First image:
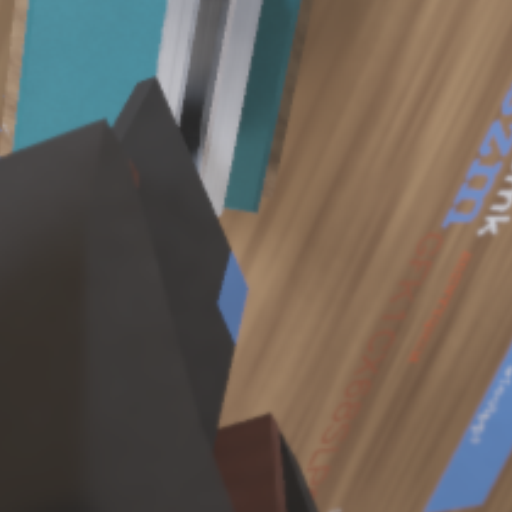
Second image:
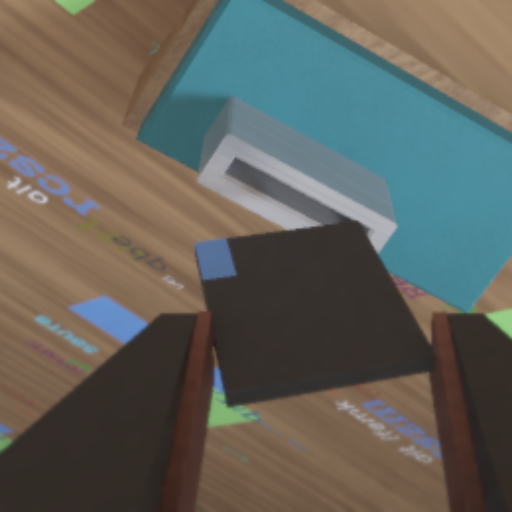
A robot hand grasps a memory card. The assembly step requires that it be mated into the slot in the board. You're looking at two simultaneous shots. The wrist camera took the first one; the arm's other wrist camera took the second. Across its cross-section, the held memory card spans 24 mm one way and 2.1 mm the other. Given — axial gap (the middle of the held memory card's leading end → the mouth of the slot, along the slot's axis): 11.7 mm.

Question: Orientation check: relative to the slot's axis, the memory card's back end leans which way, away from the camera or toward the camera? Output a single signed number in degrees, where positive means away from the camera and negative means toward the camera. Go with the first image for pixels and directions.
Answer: -8.4

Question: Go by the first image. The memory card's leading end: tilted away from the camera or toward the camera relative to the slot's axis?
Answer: away

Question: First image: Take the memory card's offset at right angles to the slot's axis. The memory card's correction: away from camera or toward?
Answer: Toward the camera.

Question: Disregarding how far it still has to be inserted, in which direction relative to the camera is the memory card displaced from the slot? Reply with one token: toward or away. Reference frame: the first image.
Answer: away

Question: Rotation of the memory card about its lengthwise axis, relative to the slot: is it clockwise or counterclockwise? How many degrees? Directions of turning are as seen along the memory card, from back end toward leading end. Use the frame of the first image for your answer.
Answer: counterclockwise, 32.3°

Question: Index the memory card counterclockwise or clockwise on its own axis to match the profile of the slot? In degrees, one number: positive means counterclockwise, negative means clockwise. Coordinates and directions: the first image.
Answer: -32.3

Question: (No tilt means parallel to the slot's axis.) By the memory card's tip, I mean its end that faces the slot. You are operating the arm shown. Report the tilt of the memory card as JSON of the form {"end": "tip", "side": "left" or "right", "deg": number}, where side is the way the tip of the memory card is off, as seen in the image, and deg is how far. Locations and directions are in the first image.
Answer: {"end": "tip", "side": "right", "deg": 8.2}

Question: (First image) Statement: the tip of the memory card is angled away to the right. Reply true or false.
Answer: true
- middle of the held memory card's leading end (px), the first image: (193, 185)
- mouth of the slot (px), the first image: (199, 92)
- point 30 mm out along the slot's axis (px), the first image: (190, 279)
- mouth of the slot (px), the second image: (298, 203)
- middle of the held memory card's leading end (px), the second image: (278, 237)
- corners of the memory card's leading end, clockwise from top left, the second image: (194, 241), (358, 219), (358, 232), (195, 255)
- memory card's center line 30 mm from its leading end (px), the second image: (330, 370)
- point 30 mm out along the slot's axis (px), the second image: (304, 332)
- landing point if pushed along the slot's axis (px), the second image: (277, 194)
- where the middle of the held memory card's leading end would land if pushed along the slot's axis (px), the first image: (197, 120)

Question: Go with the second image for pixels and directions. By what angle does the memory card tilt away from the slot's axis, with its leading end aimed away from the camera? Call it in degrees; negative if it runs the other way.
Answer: 3.5
